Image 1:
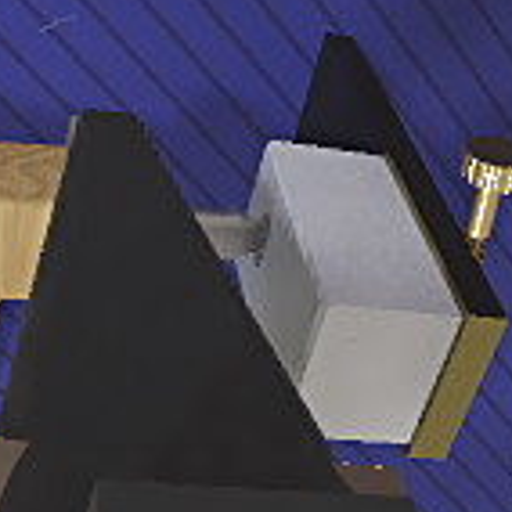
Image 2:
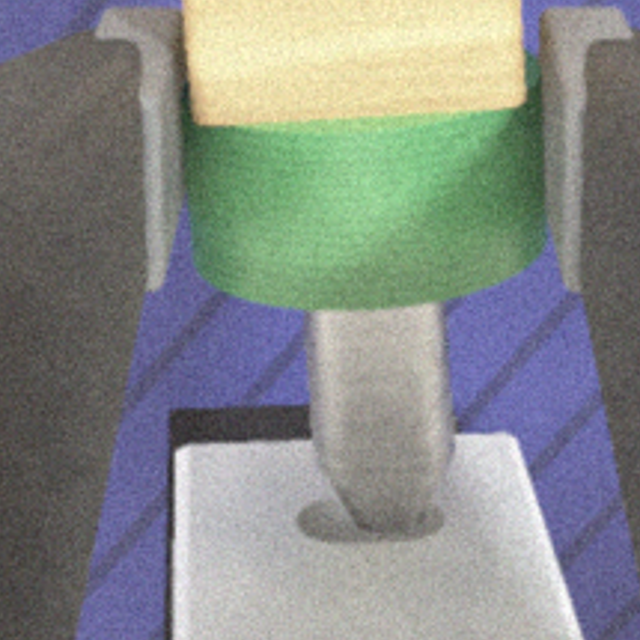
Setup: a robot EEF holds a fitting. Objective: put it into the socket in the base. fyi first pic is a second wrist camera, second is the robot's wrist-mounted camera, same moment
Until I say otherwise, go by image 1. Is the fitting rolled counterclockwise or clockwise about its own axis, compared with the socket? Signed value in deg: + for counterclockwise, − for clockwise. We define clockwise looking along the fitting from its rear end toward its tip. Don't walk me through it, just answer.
-5

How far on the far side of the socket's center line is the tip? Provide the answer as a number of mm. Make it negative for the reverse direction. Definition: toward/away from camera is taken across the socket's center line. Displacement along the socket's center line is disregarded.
-1.5

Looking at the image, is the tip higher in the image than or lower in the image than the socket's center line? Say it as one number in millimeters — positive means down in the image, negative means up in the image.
-0.4

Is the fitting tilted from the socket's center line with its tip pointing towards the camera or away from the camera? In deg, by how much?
2° towards

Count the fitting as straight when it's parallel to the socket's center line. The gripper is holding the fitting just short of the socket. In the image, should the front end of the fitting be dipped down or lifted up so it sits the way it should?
down

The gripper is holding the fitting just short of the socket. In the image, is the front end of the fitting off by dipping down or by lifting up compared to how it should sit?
up
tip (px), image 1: (262, 236)
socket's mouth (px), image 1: (261, 238)
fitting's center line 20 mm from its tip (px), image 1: (135, 228)
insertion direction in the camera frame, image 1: [0.95, 0.11, 0.28]
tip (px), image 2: (389, 522)
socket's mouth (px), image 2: (370, 518)
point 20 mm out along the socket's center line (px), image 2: (370, 222)
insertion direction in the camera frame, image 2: [0.00, 0.97, 0.25]
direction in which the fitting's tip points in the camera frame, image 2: [0.06, 0.97, 0.25]
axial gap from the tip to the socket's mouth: 0.3 mm
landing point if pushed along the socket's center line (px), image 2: (389, 526)
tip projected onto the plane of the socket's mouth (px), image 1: (264, 236)

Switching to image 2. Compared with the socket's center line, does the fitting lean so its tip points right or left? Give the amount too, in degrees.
4° right

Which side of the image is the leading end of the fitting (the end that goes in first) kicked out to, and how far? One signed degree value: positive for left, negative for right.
-4°
